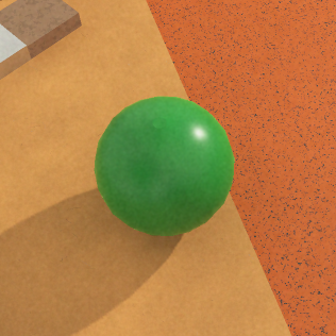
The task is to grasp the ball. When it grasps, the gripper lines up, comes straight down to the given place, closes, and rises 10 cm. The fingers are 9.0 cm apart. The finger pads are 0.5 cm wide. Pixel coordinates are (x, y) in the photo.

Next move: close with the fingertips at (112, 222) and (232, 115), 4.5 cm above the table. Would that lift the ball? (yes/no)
yes
